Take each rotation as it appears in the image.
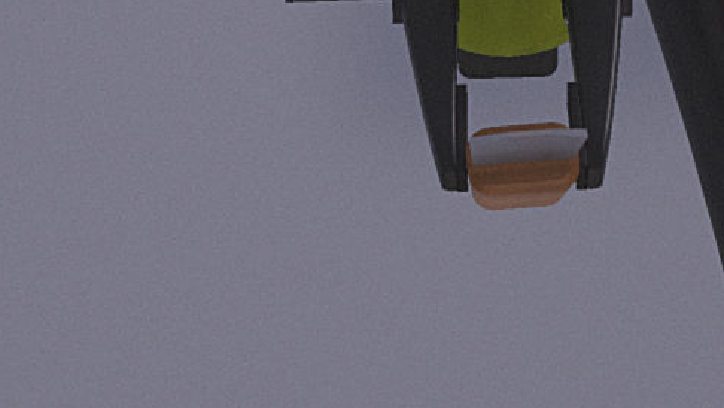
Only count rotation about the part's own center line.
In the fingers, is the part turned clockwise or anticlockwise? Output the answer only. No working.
anticlockwise
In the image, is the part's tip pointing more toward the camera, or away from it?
toward
